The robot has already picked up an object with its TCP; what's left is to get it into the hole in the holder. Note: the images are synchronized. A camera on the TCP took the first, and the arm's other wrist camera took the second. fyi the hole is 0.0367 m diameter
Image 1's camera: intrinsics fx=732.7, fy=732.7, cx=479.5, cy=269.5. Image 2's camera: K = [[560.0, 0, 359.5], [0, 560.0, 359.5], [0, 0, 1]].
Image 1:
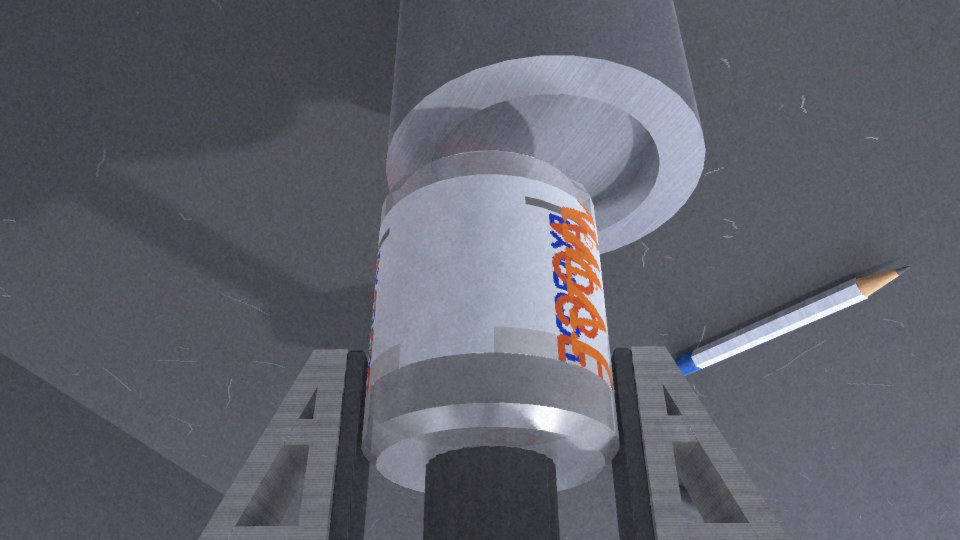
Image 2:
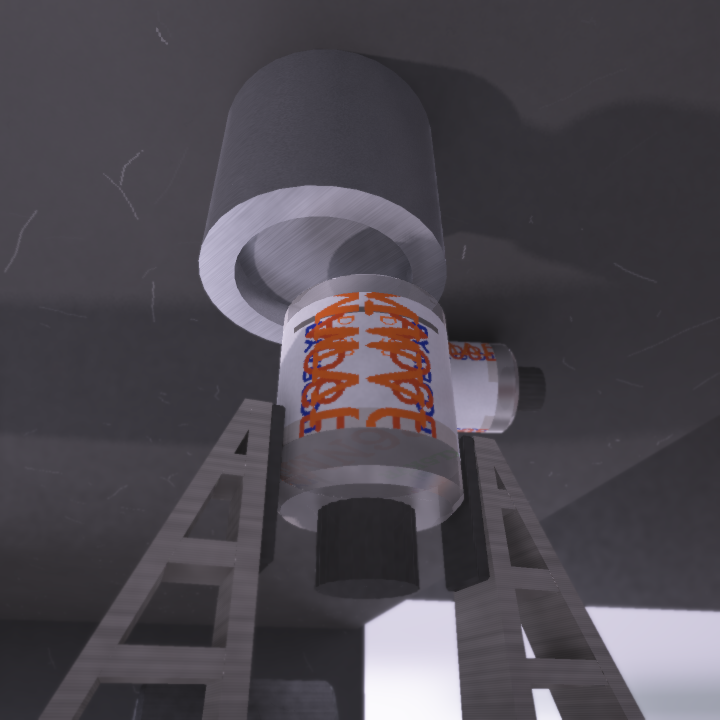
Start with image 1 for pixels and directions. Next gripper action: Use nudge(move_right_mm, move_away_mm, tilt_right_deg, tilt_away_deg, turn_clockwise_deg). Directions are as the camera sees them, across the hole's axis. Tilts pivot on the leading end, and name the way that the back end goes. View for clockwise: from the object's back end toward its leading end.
nudge(9.0, 0.8, 0, 0, 0)
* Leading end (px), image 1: [487, 212]
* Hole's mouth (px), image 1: [543, 178]
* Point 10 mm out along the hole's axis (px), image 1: [546, 228]
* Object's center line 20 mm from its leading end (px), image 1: [488, 326]
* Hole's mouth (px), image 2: [324, 282]
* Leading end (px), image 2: [364, 320]
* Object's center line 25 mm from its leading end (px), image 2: [365, 430]
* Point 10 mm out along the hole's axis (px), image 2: [322, 321]
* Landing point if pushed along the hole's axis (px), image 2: [364, 293]
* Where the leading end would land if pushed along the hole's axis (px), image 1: [487, 177]
